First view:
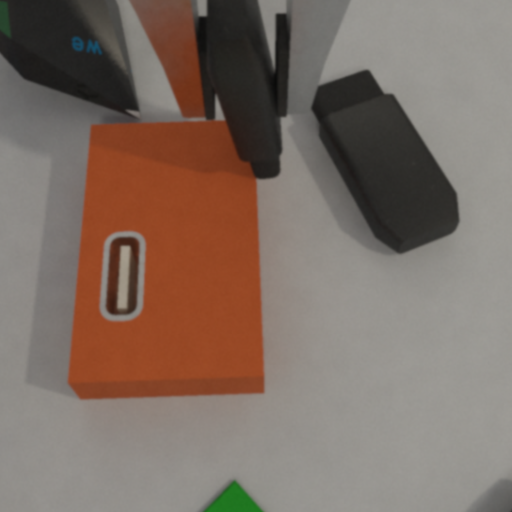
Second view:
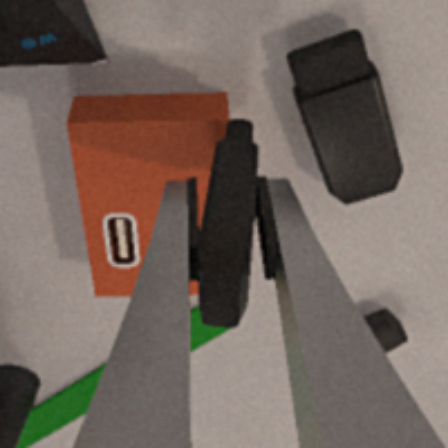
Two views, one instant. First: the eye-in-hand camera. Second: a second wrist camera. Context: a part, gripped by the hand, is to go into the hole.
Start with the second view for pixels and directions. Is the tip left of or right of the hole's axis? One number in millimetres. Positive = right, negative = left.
+30
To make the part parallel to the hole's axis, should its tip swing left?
Yes
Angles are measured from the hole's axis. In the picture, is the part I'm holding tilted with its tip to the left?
No
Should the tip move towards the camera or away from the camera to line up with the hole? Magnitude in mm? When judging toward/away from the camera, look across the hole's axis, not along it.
32 mm away
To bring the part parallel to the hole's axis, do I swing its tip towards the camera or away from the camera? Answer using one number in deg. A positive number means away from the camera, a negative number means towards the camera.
+1
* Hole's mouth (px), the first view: (123, 274)
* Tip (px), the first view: (265, 146)
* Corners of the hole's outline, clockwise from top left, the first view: (110, 237), (140, 236), (136, 314), (104, 315)
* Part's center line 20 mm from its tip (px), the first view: (251, 95)
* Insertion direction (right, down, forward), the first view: [0.02, 0.51, 0.86]
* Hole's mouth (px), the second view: (121, 241)
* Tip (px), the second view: (239, 148)
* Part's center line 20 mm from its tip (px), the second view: (232, 204)
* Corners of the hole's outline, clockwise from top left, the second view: (106, 216), (131, 216), (136, 263), (112, 264)
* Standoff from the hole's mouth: 1 mm
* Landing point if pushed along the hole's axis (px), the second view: (239, 147)
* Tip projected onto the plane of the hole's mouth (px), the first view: (265, 147)
